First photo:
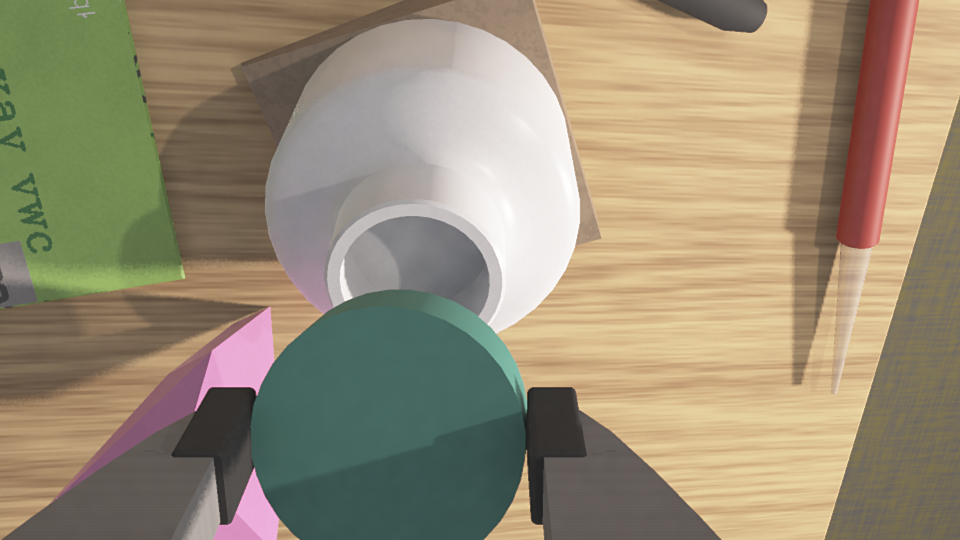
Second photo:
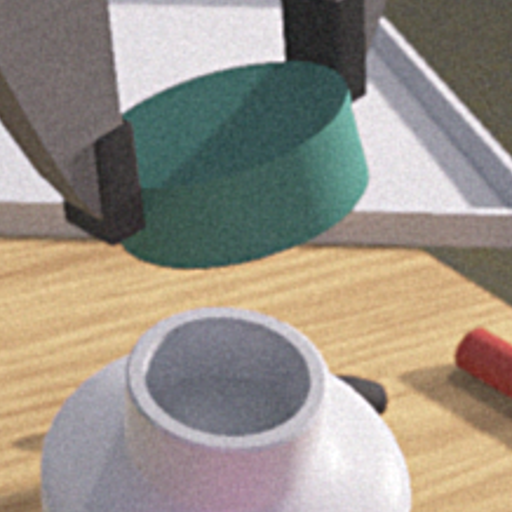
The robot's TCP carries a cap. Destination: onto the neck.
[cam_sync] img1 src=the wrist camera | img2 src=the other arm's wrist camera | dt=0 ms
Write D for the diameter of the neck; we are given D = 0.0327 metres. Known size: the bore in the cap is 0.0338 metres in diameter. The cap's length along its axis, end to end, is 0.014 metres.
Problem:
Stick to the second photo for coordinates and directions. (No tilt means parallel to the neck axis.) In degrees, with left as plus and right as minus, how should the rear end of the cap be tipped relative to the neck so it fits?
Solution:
-18°

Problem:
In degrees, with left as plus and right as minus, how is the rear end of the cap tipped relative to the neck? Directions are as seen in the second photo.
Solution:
+18°

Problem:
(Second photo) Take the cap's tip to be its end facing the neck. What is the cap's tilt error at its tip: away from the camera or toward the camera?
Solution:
The tip is off by 12° toward the camera.
